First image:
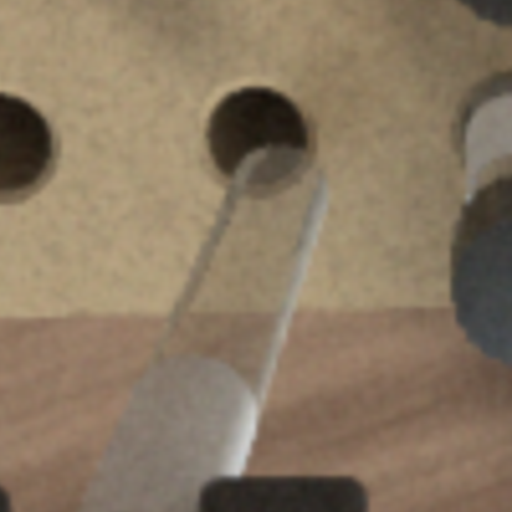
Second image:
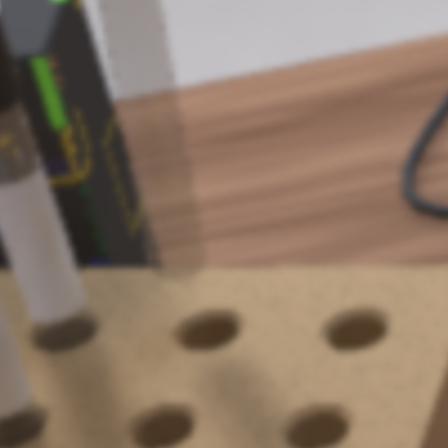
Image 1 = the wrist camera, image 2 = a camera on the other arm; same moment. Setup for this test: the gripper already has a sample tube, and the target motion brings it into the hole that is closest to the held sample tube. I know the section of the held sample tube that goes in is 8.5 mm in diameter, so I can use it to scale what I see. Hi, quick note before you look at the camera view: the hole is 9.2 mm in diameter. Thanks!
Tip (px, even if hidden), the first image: (281, 189)
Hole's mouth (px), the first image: (255, 138)
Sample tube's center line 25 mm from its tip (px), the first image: (241, 290)
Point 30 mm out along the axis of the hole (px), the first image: (222, 216)
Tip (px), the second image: (179, 267)
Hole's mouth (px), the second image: (208, 329)
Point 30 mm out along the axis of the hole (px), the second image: (160, 161)
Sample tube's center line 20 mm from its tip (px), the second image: (157, 147)
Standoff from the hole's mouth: 9.7 mm
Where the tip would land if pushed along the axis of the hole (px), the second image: (195, 320)
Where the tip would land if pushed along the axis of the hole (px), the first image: (289, 165)
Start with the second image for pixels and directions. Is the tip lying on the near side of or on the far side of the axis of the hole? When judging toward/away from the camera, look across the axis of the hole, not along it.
Far side
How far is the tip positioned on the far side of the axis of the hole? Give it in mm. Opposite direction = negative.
3.6
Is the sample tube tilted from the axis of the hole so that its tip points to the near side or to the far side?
Near side
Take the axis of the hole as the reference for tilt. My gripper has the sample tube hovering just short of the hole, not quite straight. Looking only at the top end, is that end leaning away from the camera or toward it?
Away from the camera.
